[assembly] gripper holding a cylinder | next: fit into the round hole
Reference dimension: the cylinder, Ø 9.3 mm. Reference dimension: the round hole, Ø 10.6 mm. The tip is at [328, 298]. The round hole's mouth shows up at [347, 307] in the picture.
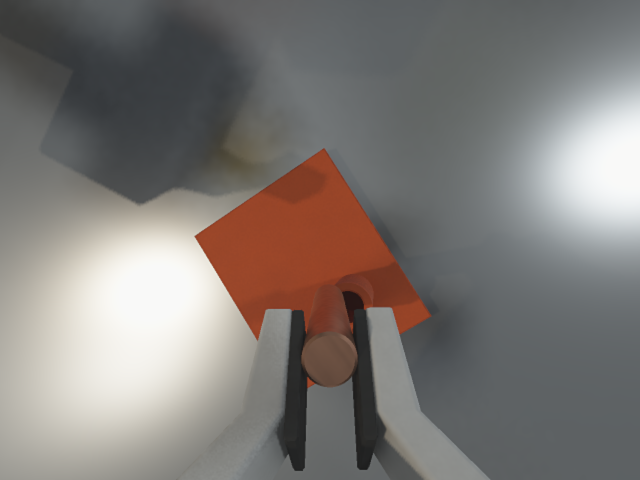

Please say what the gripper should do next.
Swing the cylinder's tail end 8° to the left, pivoting on its tip. Shift the cylinder 5.8 mm to the right and 3.3 mm toward the bottom of the picture. Then guide it straight in.
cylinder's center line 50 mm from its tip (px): [329, 346]
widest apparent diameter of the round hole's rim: 33 px
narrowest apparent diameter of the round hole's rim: 32 px
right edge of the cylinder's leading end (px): [341, 298]
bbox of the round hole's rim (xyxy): [331, 291, 363, 323]
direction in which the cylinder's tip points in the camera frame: [0.00, -0.03, 1.00]
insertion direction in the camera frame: [0.13, -0.02, 0.99]
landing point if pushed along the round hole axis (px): [330, 296]
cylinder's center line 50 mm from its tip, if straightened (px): [292, 343]
